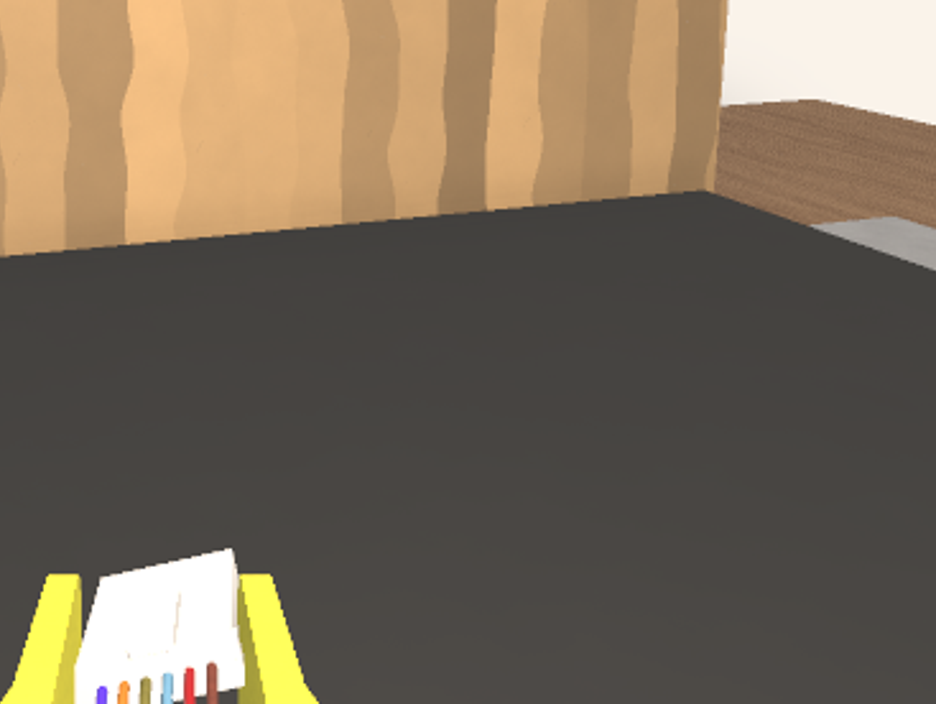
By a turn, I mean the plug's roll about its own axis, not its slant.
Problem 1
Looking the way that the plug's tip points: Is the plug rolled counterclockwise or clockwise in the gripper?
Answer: counterclockwise
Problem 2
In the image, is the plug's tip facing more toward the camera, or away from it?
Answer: away
